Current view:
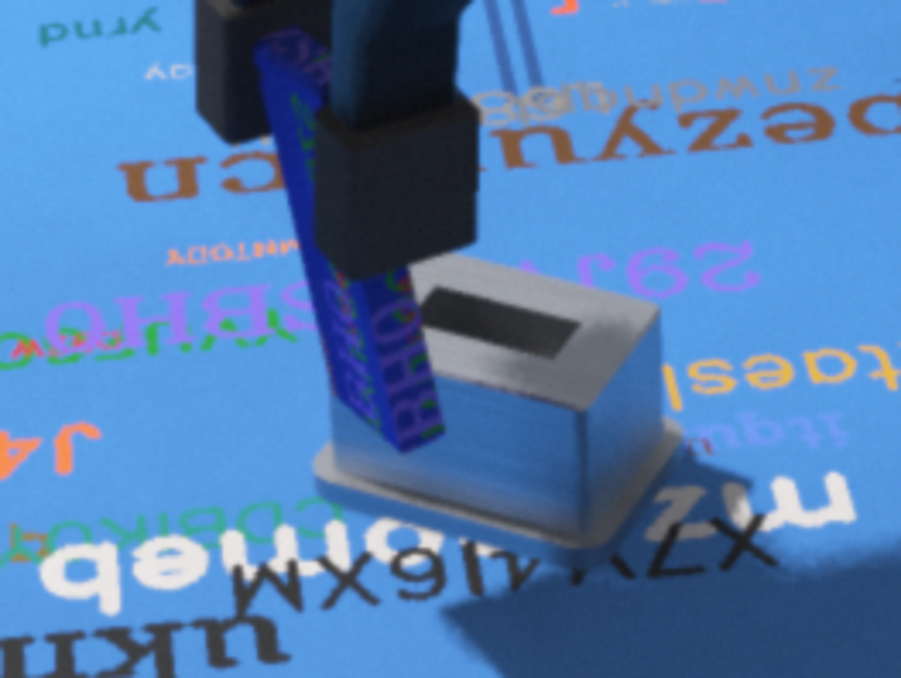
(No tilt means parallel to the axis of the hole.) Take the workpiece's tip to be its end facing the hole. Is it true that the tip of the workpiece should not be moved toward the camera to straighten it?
Yes
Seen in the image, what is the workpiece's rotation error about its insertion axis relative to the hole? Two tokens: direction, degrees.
clockwise 35
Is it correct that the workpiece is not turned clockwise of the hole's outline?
No
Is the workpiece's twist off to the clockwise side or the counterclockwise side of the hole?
clockwise
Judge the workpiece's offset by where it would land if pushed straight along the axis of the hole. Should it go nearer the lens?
No
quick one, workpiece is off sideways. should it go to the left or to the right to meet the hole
to the right
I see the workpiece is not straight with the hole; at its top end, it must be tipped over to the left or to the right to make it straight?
It must be tipped to the right.
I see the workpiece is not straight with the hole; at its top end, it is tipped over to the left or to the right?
It is tipped to the left.
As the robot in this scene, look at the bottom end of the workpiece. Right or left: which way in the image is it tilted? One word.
right
